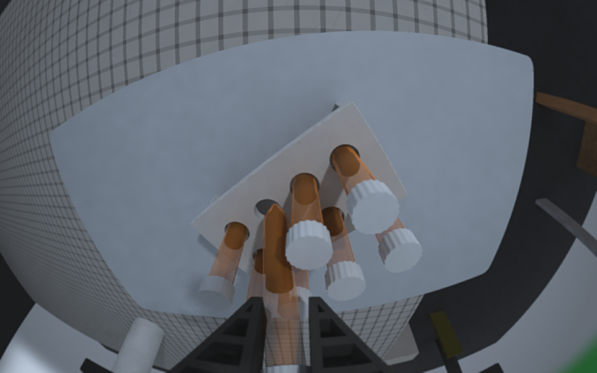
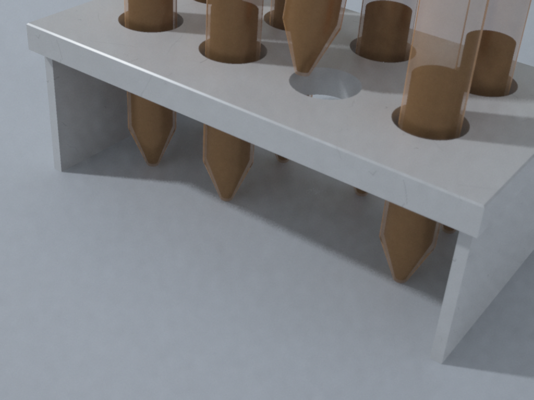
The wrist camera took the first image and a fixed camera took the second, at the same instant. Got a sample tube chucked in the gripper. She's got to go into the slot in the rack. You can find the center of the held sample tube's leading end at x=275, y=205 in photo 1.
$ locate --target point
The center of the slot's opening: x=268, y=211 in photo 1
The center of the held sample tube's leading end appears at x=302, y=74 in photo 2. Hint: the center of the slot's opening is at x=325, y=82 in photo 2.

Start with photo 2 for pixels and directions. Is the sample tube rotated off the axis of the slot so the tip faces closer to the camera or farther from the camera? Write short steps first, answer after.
If it were straight, the sample tube would be seen about 65° from end-on
It's seen about 73° from end-on
Its tail end leans 73 - 65 = 8° farther from the camera, so its tip points closer to the camera
So: Closer
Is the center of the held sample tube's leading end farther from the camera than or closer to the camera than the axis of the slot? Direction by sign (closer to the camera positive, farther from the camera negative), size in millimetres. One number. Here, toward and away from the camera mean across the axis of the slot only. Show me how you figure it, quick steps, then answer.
Photo 2: tip at x=302, y=74, slot at x=325, y=82
Photo 1: tip at x=275, y=205, slot at x=268, y=211
Let g be the gap along the axis, d the offset away from photo 2's camera, and s the offset to the right in photo 2
s ≈ -5.9 mm
In photo 2 it looks 1.6 mm out along the axis: 0.9 g + 0.43 d + 0.01 s = 1.6
In photo 1 it looks 3.7 mm across the axis (right is positive): 0.99 d - 0.15 s = 3.7
Solving: g = 0.5 mm, d = 2.8 mm
So: -2.8
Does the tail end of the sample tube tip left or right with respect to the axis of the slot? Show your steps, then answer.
Tip at x=302, y=74
10 mm back along its center line: x=309, y=34
If it were straight, that would be at x=305, y=35
The difference has a component of 3.7 px right
At about 4.18 px/mm, that's 3.7 / 4.18 = 0.9 mm
Its tail end leans asin(0.9 / 10) = 5° that way, so its tip points left
So: Right
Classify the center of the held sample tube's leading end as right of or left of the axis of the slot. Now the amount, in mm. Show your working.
Tip at x=302, y=74, slot at x=325, y=82
Gap along the axis ≈ 0.4 mm
Pushed straight in, it lands at x=301, y=75
Its miss has a component of 24.2 px left
Scale that way ≈ 4.1 px/mm
Offset = 24.2 / 4.1 = 5.9 mm
So: Left, 5.9 mm
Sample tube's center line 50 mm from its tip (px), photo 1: x=278, y=273
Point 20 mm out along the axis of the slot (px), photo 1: x=264, y=230
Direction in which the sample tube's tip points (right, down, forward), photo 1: [-0.11, -0.55, 0.83]
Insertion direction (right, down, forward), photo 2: [-0.06, 0.83, 0.55]
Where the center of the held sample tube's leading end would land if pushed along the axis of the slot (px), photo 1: x=275, y=205
